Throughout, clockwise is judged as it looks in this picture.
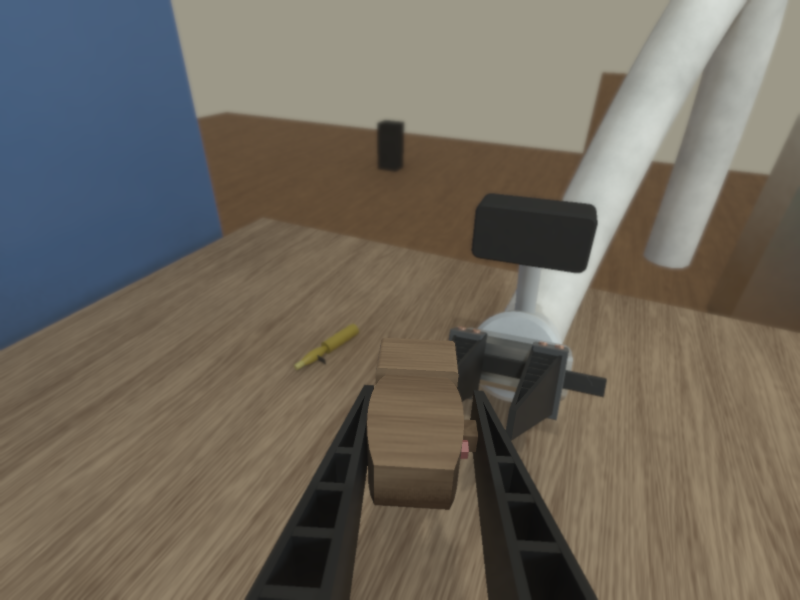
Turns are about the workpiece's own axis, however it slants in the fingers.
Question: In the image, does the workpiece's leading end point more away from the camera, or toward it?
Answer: Away
